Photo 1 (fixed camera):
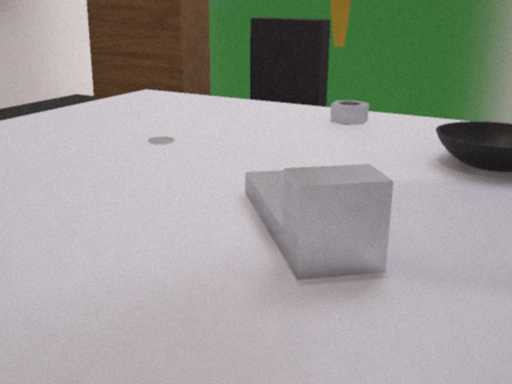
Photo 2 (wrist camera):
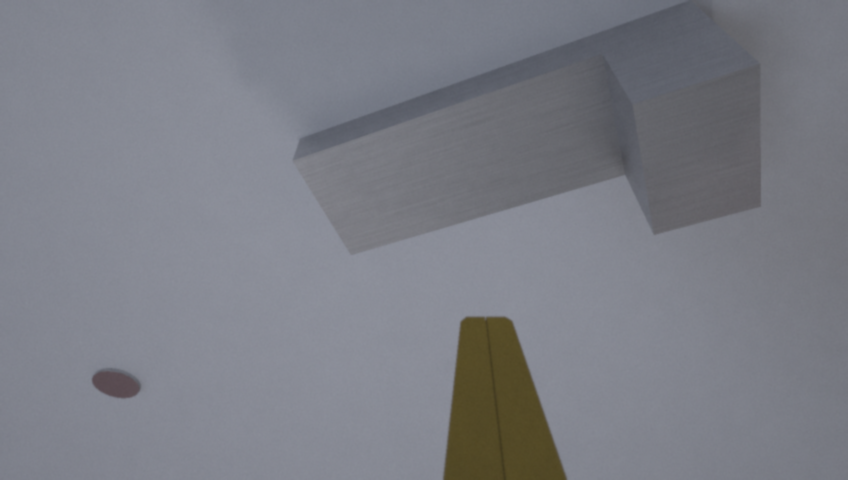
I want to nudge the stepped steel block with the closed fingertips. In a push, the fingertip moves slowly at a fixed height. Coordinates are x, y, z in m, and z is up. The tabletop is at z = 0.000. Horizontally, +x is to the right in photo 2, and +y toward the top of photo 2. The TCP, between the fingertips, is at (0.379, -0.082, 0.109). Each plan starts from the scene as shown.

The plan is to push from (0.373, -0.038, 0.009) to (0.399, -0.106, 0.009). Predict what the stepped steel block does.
It slides, and turns counterclockwise by about 30° (seen from above).

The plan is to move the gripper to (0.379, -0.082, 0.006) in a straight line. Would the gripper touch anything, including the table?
Yes.

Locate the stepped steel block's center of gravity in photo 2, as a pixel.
(552, 139)

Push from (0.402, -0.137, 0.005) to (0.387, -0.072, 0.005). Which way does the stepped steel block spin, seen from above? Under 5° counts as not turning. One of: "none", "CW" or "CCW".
CW

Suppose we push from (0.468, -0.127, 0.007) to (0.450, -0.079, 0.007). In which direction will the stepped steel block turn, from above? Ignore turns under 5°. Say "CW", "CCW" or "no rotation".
CCW

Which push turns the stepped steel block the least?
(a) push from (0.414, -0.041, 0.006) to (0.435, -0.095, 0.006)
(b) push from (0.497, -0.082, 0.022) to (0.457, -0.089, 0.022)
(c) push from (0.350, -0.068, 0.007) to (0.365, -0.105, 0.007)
(b)

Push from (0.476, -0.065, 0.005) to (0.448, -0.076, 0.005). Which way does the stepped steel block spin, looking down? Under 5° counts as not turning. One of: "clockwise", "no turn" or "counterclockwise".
no turn

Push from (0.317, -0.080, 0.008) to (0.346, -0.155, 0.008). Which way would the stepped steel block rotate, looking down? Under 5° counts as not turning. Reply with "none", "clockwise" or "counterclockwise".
counterclockwise

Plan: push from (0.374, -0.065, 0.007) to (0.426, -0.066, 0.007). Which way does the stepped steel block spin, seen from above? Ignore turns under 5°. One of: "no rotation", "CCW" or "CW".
CW

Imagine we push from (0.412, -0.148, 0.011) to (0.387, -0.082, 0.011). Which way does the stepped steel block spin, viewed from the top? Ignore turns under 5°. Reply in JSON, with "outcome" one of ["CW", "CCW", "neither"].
{"outcome": "CW"}
